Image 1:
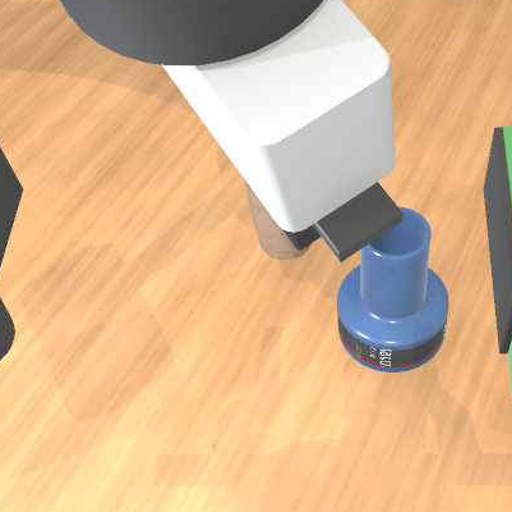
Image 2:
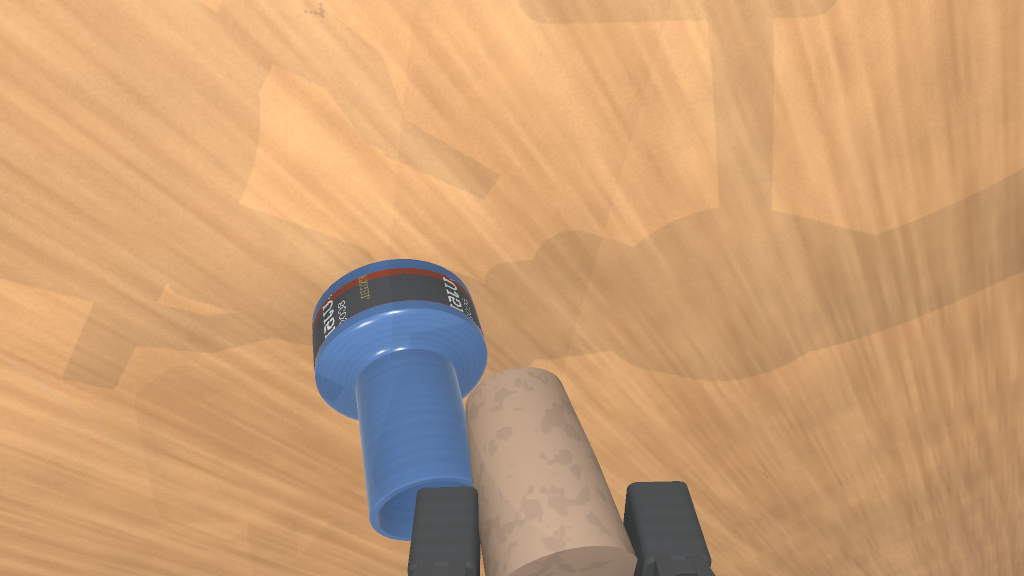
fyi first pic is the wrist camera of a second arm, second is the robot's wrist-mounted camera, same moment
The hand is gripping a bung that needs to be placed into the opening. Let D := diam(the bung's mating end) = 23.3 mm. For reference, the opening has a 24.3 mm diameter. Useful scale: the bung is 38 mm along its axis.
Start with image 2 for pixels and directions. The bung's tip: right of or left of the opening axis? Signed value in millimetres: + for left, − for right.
-23.4
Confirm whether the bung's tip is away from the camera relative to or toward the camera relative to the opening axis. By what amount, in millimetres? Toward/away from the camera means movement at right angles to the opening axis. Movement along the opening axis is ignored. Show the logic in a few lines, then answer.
Image 2: tip at x=515, y=401, opening at x=429, y=510
Image 1: tip at x=286, y=239, opening at x=395, y=231
Let g be the gap along the axis, d the offset away from image 2's camera, and s the offset to the right in image 2
s ≈ 23.4 mm
In image 2 it looks -16.8 mm out along the axis: 0.87 g + 0.49 d - 0.04 s = -16.8
In image 1 it looks -42.2 mm across the axis (right is positive): 0.72 d - 0.69 s = -42.2
Solving: g = 2.1 mm, d = -36.2 mm
Final answer: toward, 36.2 mm
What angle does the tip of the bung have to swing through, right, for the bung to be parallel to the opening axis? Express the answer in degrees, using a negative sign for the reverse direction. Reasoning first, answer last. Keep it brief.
Tip at x=515, y=401
30 mm back along its center line: x=552, y=539
If it were straight, that would be at x=559, y=539
The difference has a component of 6.7 px left
At about 5.9 px/mm, that's 6.7 / 5.9 = 1.1 mm
Its tail end leans asin(1.1 / 30) = 2° that way, so its tip points right
Final answer: -2
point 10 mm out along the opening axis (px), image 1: x=396, y=214
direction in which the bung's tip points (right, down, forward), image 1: [-0.01, 0.63, 0.77]
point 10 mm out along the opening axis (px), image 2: x=436, y=550
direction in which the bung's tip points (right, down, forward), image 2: [-0.21, -0.66, 0.73]
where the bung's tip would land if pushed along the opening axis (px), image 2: x=512, y=394
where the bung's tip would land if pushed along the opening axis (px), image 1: x=286, y=242
